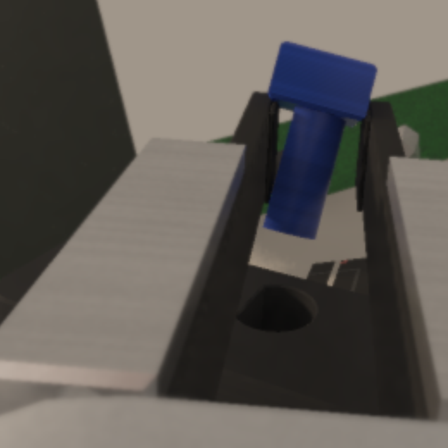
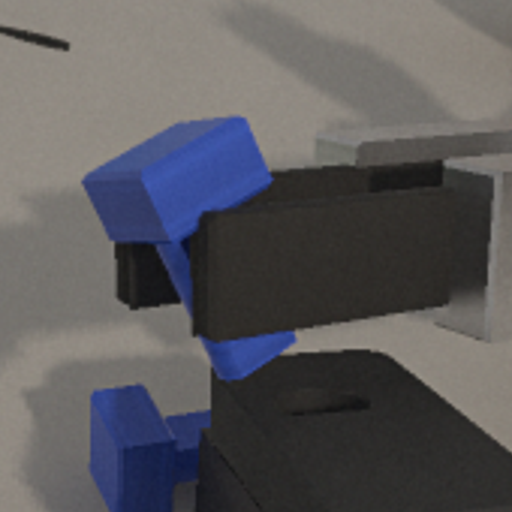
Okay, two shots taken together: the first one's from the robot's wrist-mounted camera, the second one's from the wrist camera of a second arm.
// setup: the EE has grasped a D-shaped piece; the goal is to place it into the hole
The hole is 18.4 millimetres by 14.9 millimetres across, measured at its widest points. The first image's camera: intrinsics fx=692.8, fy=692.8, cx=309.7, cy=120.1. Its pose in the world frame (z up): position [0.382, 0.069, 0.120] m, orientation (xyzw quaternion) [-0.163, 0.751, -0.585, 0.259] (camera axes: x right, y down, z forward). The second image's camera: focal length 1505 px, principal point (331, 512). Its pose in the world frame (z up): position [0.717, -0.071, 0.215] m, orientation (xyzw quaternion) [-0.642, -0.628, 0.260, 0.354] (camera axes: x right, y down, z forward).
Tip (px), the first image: (282, 230)
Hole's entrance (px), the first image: (274, 306)
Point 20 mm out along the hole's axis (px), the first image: (280, 223)
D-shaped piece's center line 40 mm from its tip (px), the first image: (325, 68)
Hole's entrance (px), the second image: (321, 402)
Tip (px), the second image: (257, 357)
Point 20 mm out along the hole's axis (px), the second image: (323, 300)
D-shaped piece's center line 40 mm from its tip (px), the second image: (164, 155)
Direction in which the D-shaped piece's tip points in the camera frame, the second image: [0.38, 0.83, 0.42]
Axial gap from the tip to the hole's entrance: 11 mm
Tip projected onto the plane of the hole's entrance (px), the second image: (256, 416)
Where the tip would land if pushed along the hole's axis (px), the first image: (279, 272)
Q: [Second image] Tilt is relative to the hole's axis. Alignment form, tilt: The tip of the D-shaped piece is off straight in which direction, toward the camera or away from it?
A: The tip is off straight by 4° away from the camera.
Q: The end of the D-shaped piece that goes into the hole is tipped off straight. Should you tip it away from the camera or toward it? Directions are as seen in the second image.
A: toward
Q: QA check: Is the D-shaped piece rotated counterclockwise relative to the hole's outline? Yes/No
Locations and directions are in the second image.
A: Yes
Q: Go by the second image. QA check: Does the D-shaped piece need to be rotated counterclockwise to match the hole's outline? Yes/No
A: No
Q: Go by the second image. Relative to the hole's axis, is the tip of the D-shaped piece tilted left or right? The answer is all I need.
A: Right
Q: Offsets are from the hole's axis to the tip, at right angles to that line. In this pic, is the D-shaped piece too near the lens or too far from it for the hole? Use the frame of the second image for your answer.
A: Too near
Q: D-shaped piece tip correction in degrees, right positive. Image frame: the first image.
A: 11
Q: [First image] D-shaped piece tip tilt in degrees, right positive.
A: -11
